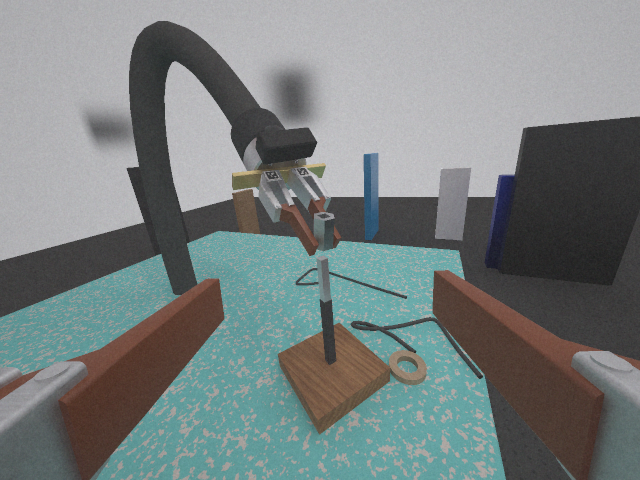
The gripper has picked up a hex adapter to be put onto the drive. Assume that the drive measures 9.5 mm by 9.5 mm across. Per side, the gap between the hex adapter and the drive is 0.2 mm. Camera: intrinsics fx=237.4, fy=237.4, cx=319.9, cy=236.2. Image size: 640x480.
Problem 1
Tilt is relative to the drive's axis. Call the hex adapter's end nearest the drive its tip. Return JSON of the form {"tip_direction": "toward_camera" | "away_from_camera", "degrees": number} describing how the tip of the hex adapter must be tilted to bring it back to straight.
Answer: {"tip_direction": "toward_camera", "degrees": 8.6}
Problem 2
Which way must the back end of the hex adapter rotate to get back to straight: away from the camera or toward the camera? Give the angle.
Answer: Away from the camera, 8.6°
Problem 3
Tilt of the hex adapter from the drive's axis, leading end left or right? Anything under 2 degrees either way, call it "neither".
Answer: Left
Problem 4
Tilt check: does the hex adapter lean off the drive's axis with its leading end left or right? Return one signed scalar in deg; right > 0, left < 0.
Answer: -5.7
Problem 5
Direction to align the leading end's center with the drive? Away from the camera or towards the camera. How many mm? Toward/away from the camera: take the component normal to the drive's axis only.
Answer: Unclear from this view: probably between 4.0 mm towards and 7.0 mm away. I'd look again from closer, or from another side.
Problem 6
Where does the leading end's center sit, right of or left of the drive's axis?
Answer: Right
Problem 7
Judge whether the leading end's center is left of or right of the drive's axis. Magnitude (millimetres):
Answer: Right, 2.0 mm
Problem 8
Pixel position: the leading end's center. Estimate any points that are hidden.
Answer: (322, 245)
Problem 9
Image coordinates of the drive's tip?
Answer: (322, 258)
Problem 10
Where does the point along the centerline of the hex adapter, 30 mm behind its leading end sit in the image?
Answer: (323, 219)
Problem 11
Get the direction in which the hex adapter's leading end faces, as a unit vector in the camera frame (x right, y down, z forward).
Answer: [-0.02, 0.89, 0.46]
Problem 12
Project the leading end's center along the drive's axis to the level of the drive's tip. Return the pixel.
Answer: (324, 258)
